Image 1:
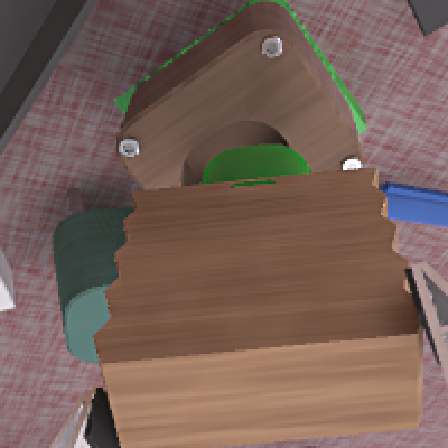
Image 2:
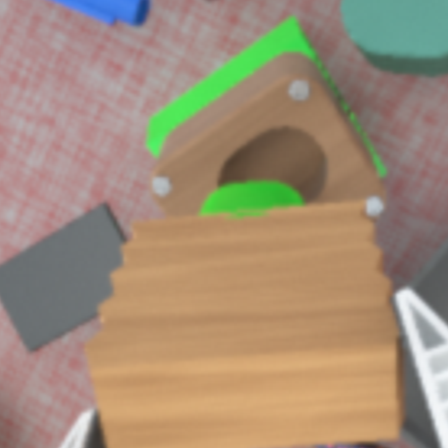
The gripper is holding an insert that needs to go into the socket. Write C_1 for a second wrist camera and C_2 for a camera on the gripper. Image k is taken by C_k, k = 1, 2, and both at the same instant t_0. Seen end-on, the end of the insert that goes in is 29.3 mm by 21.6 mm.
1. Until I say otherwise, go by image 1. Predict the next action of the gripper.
Twist the insert 28.8° anticlockwise, as seen from its rear end. Move the insert 5.4 mm to the left and 5.1 mm away from the viewer. Then push it straight in.
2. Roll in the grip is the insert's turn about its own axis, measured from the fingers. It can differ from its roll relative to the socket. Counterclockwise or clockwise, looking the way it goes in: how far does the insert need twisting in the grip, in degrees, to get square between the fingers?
counterclockwise, 18.1 degrees
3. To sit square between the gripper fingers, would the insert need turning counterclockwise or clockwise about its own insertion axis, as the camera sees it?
Counterclockwise
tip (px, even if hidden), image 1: [256, 183]
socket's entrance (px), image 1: [237, 172]
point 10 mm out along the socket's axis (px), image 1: [236, 186]
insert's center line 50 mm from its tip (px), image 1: [259, 272]
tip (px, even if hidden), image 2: [253, 219]
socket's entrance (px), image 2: [272, 178]
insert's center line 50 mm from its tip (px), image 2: [250, 296]
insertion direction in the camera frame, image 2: [0.00, -0.52, 0.86]
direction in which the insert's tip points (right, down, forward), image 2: [0.01, -0.51, 0.86]
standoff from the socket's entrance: 20.2 mm
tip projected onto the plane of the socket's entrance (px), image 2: [254, 194]
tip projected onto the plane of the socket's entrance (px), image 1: [256, 155]
